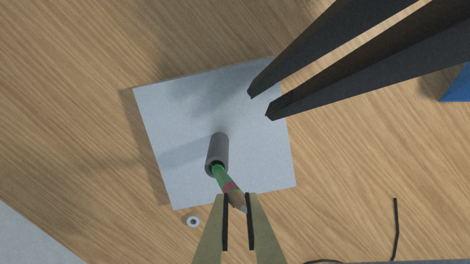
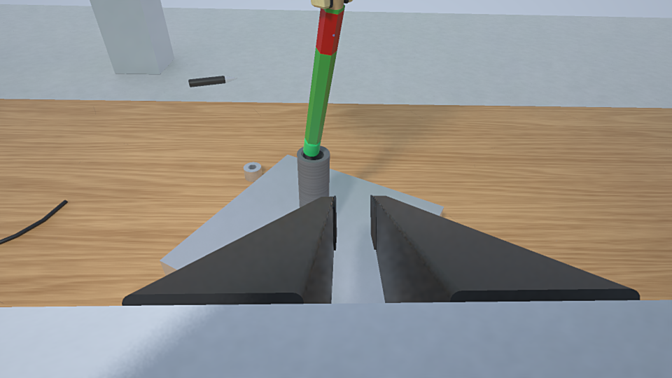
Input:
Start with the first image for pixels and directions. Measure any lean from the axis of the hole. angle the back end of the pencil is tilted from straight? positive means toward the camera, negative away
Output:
+19°

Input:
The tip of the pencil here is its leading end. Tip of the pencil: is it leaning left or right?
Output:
Left.

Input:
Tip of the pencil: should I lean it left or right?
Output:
Right.
